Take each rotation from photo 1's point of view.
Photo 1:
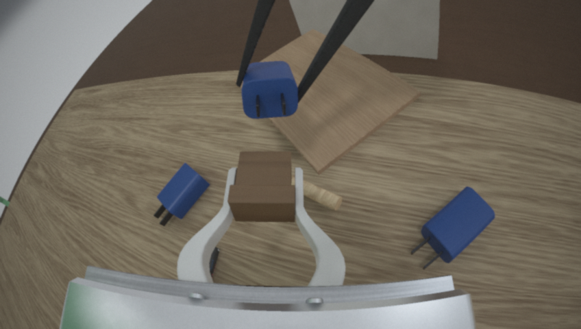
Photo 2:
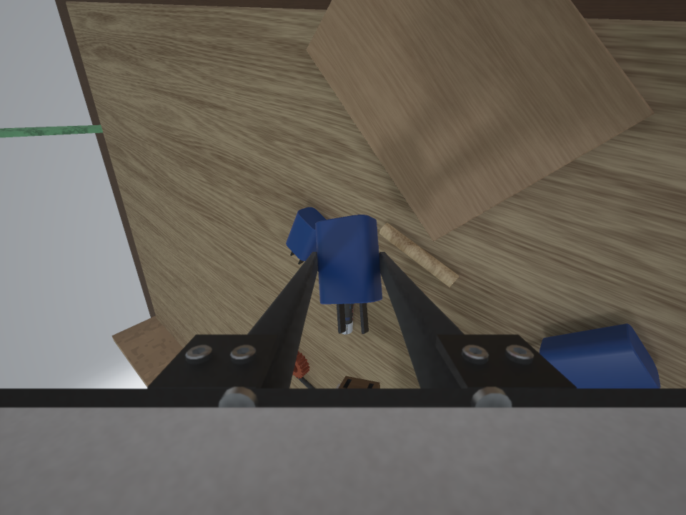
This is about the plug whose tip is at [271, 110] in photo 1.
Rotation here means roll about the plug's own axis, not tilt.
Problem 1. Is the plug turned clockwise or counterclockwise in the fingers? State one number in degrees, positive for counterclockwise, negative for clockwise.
25
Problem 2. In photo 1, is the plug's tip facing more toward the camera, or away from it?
toward
